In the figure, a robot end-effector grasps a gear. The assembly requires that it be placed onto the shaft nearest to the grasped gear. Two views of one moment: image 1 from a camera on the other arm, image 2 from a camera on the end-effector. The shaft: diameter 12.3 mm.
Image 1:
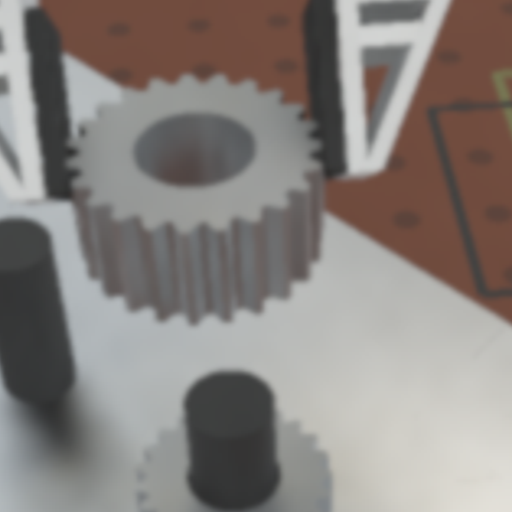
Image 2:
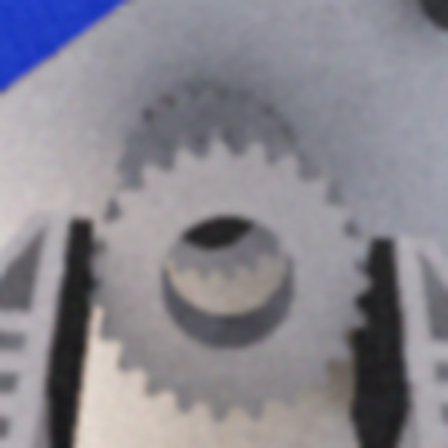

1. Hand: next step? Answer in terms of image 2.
Shift the gear 1.9 mm left. Then slide it straight on.
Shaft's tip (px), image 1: (229, 402)
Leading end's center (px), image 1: (202, 241)
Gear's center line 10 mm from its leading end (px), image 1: (196, 170)
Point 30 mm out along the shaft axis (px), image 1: (218, 222)
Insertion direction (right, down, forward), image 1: [-0.01, 0.62, 0.78]
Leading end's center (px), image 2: (226, 253)
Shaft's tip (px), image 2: (211, 203)
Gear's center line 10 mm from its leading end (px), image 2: (228, 275)
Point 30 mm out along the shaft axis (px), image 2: (208, 255)
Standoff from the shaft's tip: 27.3 mm
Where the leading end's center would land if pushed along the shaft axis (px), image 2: (225, 206)
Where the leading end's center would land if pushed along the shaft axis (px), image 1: (214, 402)
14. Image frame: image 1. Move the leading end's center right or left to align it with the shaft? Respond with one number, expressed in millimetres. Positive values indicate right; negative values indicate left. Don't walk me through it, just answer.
1.9
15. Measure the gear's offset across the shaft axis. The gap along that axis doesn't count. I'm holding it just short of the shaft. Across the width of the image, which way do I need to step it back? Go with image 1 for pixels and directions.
To the right.
